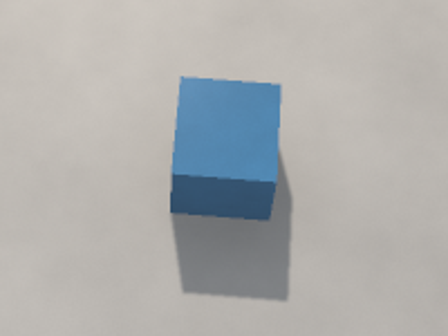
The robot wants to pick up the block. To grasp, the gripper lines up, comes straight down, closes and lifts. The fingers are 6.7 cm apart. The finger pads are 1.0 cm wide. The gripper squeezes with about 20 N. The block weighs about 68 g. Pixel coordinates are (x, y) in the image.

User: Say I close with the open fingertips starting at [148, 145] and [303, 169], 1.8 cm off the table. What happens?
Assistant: It's held firmly, and lifts cleanly.
